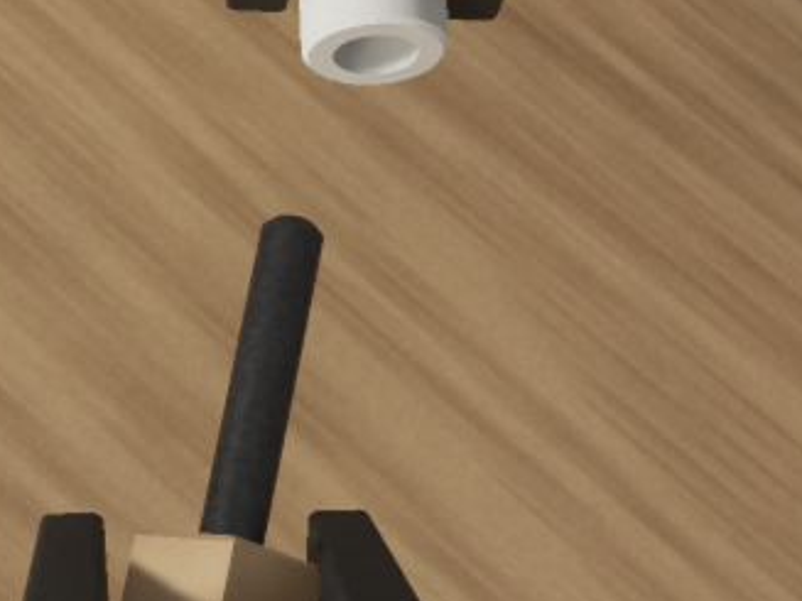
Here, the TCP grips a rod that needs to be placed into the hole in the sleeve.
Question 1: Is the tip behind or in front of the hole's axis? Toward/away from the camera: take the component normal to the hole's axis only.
Behind

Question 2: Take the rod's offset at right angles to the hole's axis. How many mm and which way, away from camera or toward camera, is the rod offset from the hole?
1 mm away from the camera.

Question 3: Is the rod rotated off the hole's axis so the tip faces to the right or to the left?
Right

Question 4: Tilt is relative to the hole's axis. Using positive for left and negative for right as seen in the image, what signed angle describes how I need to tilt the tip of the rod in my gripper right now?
13°

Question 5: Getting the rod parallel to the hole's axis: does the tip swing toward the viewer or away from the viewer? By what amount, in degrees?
Toward, 2 degrees

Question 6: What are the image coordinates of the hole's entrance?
[375, 55]

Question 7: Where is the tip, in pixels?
[294, 224]

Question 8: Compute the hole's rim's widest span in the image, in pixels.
87 px

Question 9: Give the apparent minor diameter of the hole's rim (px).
38 px

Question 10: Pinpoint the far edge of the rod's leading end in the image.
[295, 232]

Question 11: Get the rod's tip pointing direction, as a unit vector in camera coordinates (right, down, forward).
[0.19, -0.94, 0.27]

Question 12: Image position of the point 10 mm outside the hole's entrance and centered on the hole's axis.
[382, 194]

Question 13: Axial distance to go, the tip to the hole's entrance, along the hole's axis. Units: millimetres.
11 mm

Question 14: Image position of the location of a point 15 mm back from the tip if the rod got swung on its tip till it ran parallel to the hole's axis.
[303, 443]

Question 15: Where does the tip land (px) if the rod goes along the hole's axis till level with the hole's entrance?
[287, 64]
